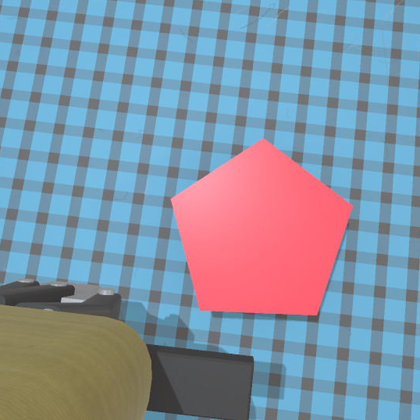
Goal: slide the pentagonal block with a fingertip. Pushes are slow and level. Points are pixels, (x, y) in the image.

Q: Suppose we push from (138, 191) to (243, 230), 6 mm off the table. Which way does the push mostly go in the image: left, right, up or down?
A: right

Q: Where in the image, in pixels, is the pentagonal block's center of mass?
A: (258, 232)

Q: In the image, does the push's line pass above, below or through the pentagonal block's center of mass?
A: Through it

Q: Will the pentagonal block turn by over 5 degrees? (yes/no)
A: no
